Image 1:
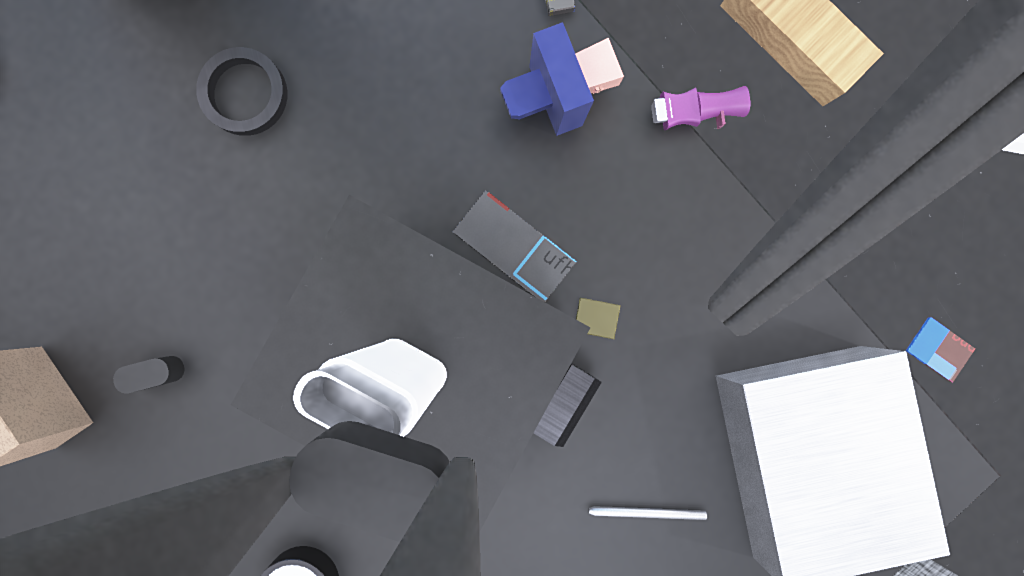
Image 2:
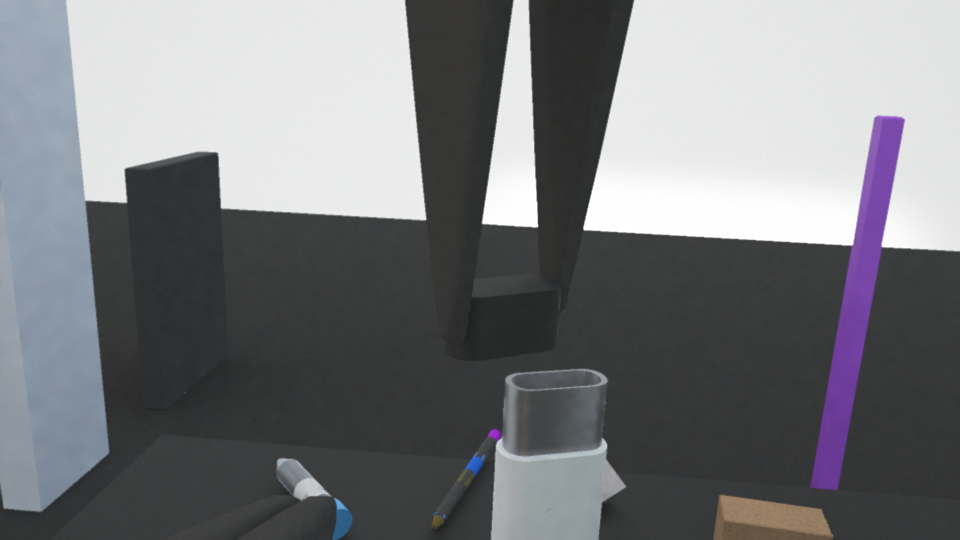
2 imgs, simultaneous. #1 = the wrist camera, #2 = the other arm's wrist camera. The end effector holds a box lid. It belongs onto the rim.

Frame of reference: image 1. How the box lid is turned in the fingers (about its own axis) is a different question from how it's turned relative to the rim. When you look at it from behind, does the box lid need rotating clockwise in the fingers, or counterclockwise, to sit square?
counterclockwise
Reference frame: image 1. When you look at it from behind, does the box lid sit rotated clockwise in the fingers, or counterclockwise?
clockwise
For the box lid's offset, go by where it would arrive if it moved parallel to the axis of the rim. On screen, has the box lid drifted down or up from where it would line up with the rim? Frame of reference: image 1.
Down
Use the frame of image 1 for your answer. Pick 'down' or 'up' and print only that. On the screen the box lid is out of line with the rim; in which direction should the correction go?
up
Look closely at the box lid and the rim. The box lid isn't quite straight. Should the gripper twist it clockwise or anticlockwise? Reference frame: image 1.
clockwise
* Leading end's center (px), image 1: [384, 466]
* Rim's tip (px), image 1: [347, 411]
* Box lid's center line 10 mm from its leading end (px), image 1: [374, 480]
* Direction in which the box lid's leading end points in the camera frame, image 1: [-0.02, 0.03, 1.00]
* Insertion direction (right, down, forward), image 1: [-0.02, 0.03, 1.00]
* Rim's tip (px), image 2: [556, 379]
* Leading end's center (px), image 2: [500, 345]
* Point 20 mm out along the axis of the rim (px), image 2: [562, 303]
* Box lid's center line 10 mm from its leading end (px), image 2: [502, 307]
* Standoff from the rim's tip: 8.3 mm
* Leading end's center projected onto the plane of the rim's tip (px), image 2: [498, 377]
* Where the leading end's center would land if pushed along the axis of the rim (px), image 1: [392, 455]
